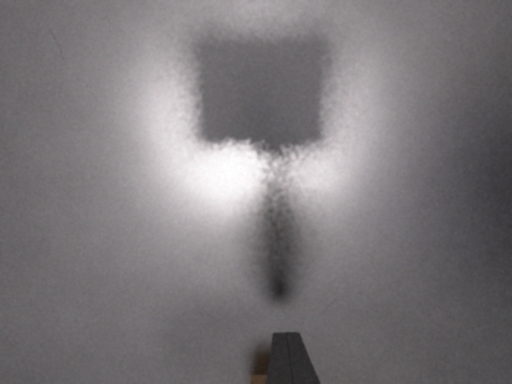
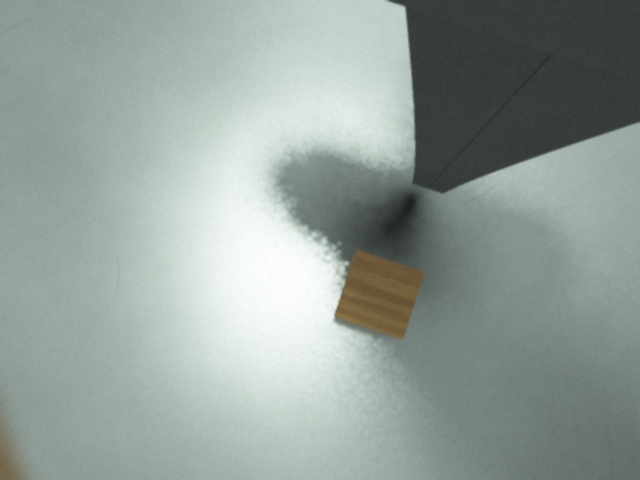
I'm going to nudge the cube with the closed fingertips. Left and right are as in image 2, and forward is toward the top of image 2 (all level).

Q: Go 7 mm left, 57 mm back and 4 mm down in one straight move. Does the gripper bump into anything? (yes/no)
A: yes
